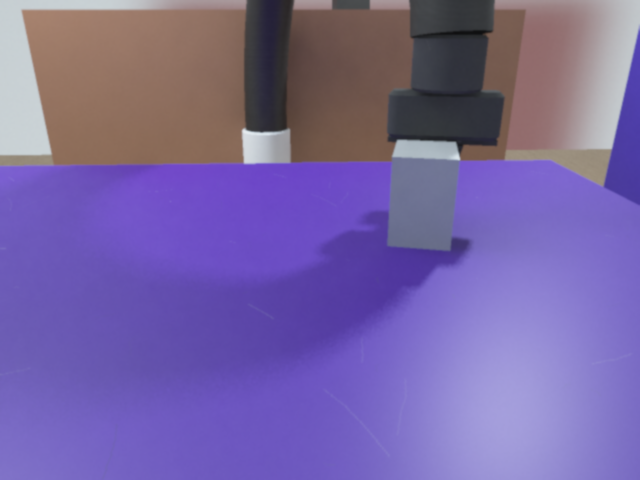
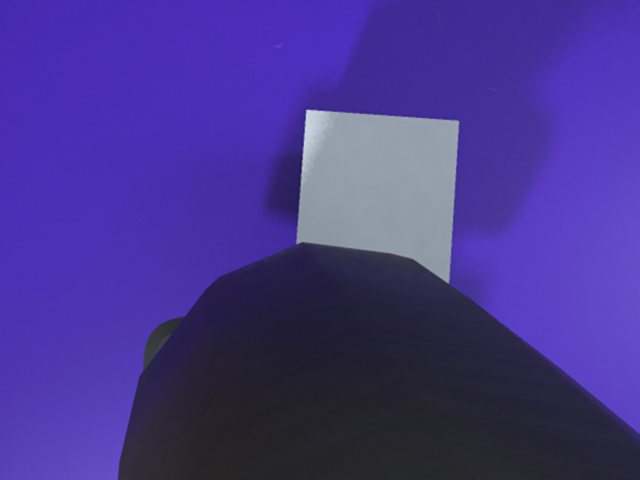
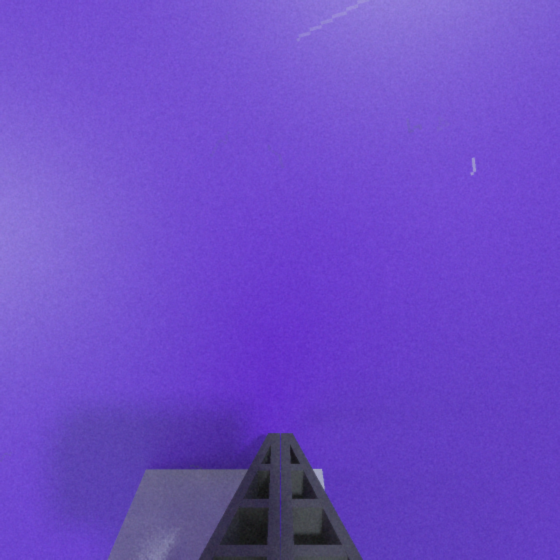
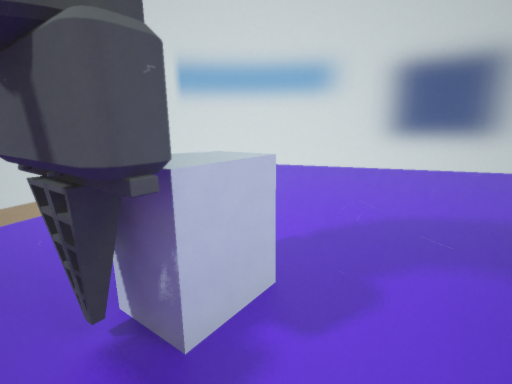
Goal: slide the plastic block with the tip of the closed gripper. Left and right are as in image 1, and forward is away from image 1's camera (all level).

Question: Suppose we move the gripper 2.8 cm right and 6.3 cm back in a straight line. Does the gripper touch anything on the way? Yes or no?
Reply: Yes
